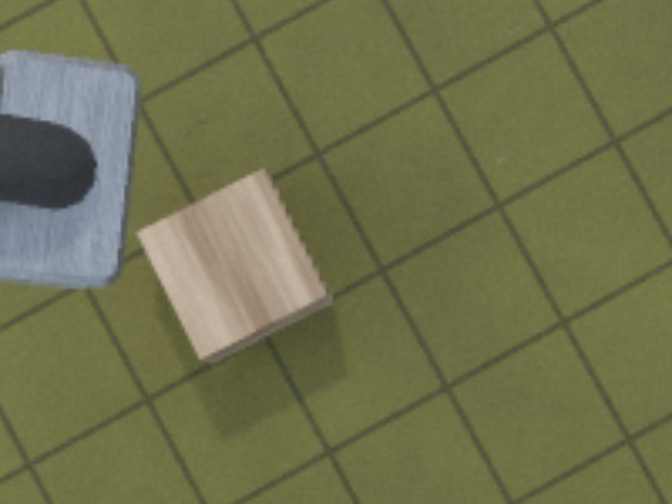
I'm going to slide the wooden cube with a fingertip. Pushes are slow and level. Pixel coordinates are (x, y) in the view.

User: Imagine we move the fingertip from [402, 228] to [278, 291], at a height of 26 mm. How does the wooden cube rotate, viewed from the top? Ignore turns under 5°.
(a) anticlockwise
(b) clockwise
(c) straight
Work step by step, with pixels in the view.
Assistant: In the view, it goes mostly left.
The center of mass is at [237, 268].
The push's line passes below the center of mass.
Pushing left, below the center of mass, turns it clockwise.
Answer: b
